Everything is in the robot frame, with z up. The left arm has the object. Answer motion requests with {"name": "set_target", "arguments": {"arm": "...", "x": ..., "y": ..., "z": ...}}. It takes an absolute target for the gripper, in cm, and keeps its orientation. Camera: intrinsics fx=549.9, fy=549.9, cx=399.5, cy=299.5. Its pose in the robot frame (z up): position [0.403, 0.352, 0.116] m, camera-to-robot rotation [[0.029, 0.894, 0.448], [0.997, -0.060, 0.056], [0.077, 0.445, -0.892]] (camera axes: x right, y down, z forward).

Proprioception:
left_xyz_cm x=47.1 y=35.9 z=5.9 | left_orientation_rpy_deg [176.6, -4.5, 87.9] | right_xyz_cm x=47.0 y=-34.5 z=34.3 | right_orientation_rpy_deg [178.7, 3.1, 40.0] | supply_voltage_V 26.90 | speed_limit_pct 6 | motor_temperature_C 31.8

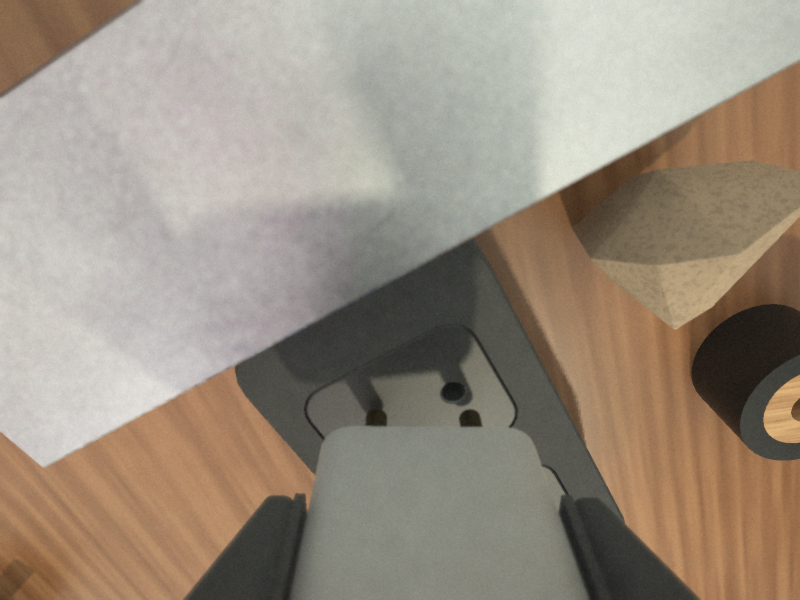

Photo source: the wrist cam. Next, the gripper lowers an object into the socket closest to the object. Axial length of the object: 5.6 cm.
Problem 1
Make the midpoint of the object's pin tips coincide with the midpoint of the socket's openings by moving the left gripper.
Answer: {"name": "set_target", "arguments": {"arm": "left", "x": 47.1, "y": 35.7, "z": 5.7}}
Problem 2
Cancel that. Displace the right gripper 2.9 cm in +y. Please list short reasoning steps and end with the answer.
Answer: Now at x=47.0 y=-34.5 z=34.3
Move by x=0.0 y=2.9 z=0.0
x: 47.0 + 0.0 = 47.0
y: -34.5 + 2.9 = -31.6
z: 34.3 + 0.0 = 34.3
Answer: {"name": "set_target", "arguments": {"arm": "right", "x": 47.0, "y": -31.6, "z": 34.3}}
